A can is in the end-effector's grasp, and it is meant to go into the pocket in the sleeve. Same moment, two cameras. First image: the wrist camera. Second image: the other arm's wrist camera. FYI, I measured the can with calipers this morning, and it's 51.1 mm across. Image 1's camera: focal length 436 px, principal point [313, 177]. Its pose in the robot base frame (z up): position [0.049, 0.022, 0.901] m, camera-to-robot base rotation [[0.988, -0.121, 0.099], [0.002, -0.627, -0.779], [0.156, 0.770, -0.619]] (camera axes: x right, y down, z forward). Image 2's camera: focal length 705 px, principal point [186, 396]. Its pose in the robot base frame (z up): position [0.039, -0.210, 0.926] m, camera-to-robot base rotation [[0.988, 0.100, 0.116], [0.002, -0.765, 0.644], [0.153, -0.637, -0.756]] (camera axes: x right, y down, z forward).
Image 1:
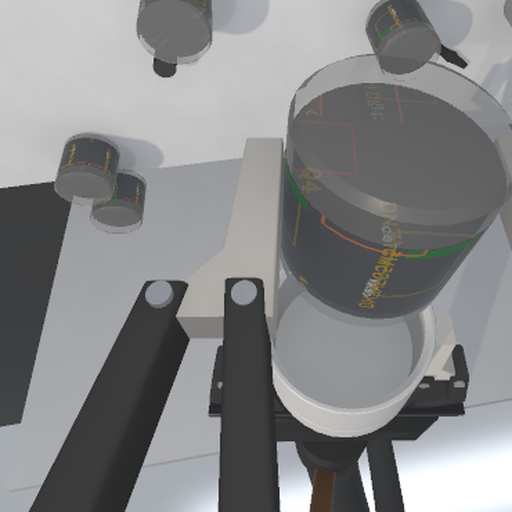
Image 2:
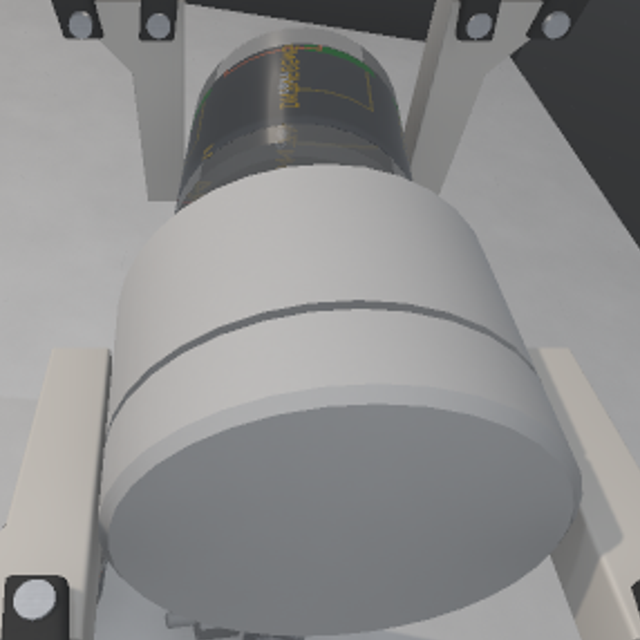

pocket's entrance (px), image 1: [347, 316]
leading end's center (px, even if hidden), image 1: [361, 247]
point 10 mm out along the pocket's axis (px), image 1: [349, 304]
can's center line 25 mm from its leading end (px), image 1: [379, 199]
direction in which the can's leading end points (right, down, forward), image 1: [-0.10, 0.63, 0.77]
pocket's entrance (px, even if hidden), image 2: [298, 326]
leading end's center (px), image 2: [292, 261]
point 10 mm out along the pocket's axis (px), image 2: [292, 286]
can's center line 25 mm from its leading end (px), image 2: [293, 192]
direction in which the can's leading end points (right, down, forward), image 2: [-0.10, 0.75, -0.65]
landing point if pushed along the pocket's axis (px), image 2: [308, 366]
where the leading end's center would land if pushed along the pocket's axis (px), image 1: [354, 289]
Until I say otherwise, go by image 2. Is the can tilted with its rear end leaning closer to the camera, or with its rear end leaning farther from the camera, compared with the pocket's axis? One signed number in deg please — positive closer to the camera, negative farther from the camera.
-1
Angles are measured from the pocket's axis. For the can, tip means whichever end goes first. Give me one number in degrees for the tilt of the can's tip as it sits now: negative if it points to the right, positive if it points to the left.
+6°
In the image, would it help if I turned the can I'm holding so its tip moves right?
Yes
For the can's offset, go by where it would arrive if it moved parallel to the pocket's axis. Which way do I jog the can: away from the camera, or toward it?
toward
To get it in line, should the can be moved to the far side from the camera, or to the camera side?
To the camera side, 10.3 mm.
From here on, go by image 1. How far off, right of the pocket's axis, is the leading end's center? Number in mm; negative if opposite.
0.9
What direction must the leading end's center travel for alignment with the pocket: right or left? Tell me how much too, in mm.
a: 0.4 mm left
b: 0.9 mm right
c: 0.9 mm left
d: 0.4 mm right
c
